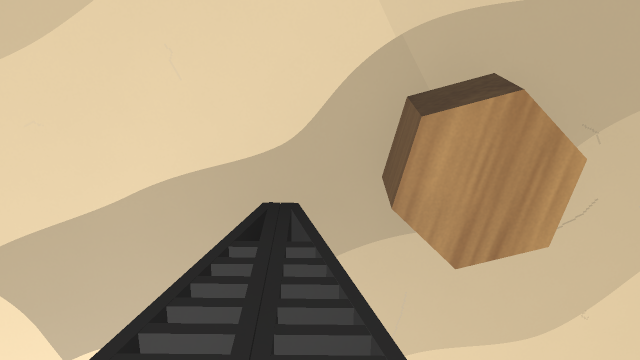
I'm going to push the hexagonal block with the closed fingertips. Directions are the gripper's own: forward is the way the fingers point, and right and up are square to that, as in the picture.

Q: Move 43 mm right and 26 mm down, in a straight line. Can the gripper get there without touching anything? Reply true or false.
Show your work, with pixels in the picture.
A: Path of the gripper's tip: (281, 230) to (430, 313)
Height above the table: 10 mm to 10 mm
Nothing is in the way.
Answer: true
